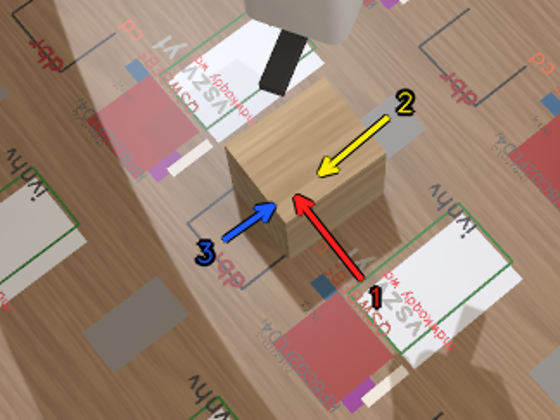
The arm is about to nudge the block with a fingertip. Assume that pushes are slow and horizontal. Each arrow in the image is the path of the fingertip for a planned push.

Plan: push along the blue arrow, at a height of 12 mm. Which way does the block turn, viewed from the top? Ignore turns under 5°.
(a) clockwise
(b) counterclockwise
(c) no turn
c
